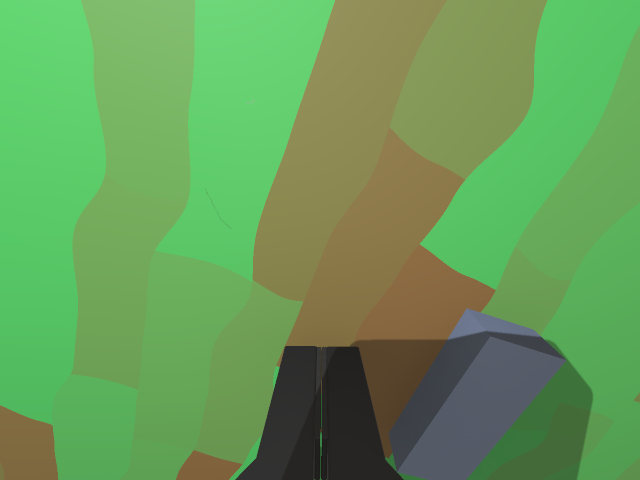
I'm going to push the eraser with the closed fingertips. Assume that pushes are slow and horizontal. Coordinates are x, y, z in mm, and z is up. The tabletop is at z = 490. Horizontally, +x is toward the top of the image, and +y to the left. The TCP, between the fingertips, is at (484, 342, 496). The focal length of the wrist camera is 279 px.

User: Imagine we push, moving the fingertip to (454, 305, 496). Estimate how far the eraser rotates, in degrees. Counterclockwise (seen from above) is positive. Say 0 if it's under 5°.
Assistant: 33
